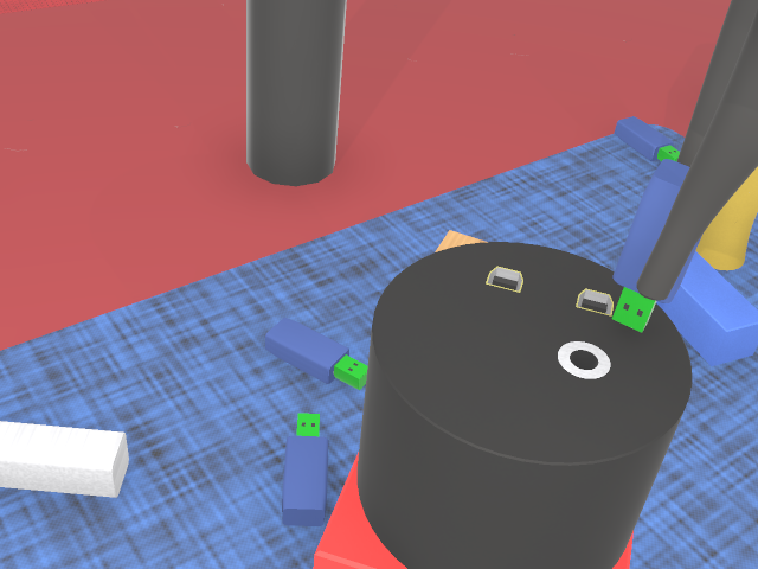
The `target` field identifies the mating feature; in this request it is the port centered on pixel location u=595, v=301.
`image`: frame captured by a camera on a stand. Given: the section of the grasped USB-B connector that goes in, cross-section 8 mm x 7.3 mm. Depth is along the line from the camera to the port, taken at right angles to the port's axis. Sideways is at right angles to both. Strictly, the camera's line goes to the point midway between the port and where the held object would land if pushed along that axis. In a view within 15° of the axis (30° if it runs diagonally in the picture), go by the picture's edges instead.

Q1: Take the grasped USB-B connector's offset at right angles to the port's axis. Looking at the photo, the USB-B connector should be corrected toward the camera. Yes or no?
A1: No
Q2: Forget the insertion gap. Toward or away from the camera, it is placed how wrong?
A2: Too much toward the camera
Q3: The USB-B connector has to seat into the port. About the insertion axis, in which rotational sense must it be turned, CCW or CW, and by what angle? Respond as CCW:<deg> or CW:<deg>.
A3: CCW:13.6
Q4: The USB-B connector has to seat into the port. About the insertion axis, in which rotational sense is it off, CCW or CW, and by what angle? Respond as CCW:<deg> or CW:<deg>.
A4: CW:13.6
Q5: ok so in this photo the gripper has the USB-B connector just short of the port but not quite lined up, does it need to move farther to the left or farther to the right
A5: farther to the left
